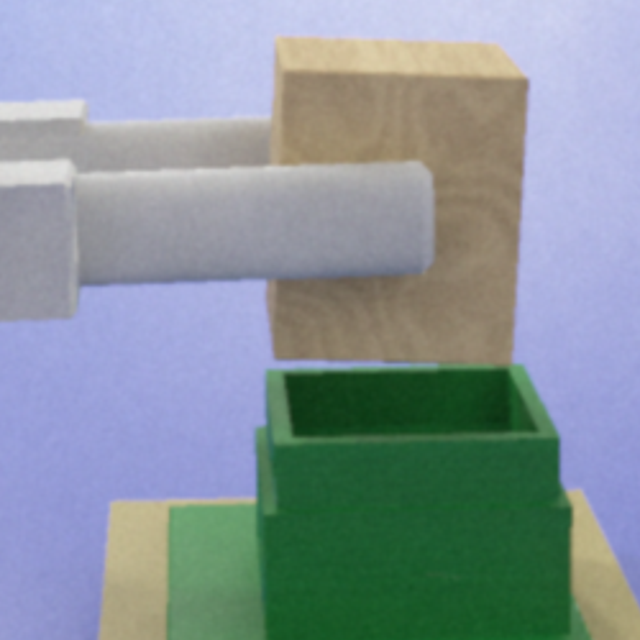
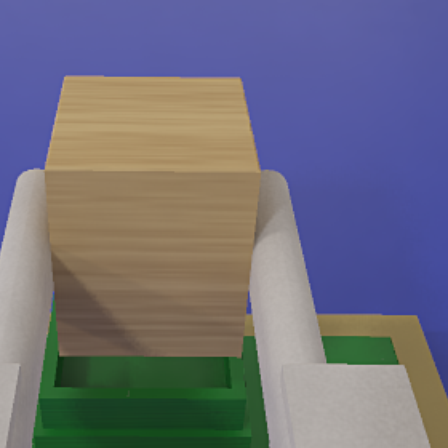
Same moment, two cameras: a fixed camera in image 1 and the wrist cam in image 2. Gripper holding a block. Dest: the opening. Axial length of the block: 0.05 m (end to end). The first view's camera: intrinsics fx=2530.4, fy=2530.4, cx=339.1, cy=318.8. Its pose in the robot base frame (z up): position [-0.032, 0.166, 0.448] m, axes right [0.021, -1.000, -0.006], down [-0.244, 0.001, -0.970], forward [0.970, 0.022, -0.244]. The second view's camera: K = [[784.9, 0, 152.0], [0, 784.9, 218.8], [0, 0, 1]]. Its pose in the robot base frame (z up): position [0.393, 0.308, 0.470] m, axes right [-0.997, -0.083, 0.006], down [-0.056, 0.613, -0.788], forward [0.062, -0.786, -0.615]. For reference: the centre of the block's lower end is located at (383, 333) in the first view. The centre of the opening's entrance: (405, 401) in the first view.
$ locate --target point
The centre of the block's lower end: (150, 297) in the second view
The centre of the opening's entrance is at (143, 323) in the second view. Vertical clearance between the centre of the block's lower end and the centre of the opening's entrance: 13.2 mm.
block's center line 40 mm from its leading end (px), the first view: (394, 111)
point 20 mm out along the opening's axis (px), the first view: (405, 293)
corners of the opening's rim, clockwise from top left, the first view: (282, 372), (508, 367), (539, 432), (292, 438)
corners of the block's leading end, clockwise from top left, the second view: (75, 247), (225, 249), (239, 357), (61, 355)
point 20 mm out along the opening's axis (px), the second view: (143, 266)
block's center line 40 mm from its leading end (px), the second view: (152, 158)
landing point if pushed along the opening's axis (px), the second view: (150, 335)
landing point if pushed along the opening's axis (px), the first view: (384, 404)

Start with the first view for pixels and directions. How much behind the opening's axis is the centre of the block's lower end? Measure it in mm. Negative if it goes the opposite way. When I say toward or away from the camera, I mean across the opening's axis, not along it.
-2.1

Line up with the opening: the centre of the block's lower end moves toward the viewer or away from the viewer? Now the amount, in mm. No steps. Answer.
away, 2.1 mm

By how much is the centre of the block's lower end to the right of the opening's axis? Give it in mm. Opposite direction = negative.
-3.9

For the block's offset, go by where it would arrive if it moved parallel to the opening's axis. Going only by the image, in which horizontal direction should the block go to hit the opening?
Rightward

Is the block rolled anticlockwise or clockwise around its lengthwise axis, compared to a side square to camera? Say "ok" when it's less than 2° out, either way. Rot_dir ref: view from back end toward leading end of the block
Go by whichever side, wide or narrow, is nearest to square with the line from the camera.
anticlockwise

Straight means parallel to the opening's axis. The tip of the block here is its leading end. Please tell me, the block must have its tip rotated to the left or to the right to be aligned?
To the right.

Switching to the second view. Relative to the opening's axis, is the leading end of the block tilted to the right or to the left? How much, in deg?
0°
